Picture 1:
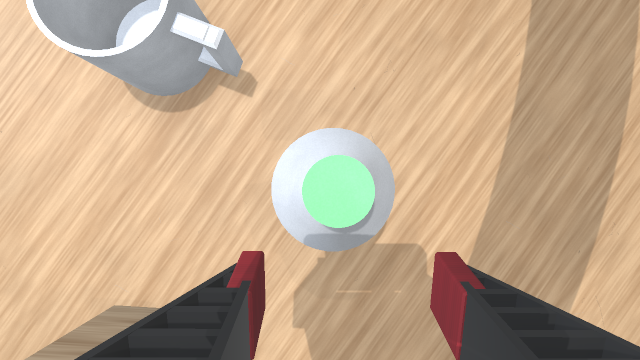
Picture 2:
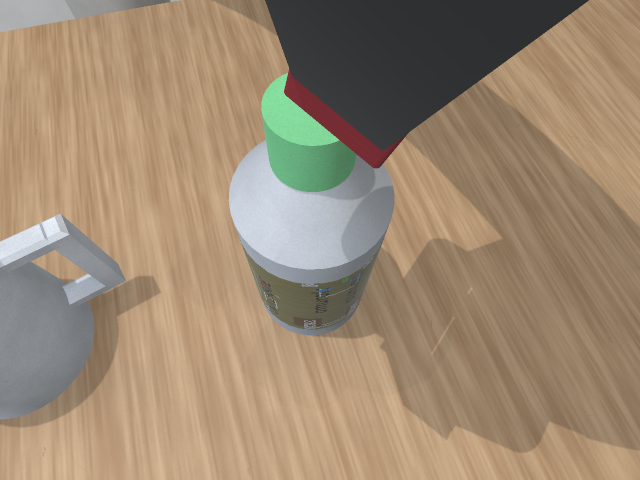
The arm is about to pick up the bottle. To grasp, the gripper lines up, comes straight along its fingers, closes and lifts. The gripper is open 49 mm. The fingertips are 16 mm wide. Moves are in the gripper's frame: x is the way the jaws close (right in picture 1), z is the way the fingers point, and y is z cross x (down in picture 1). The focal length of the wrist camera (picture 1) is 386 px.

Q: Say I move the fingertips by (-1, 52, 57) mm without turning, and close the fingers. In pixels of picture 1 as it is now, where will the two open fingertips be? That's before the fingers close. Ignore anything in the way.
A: (282, 319) and (386, 320)

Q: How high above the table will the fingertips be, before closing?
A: 113 mm

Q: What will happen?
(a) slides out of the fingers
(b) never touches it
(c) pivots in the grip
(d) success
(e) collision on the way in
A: b

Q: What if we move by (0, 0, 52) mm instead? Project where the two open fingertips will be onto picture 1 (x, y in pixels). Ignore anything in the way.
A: (280, 218) and (396, 219)

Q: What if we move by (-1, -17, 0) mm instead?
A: (258, 226) and (432, 227)

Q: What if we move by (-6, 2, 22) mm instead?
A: (257, 254) and (397, 255)
